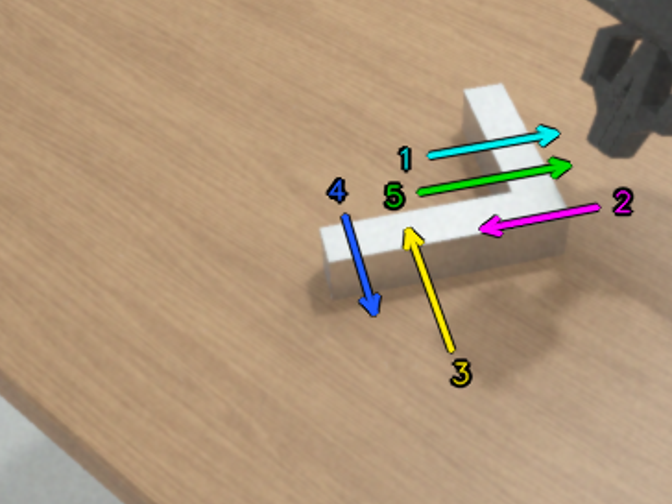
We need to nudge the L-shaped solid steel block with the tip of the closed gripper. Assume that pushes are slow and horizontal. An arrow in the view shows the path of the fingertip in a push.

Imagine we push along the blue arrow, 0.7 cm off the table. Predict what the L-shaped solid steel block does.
It slides, and turns counterclockwise by about 40° (seen from above).
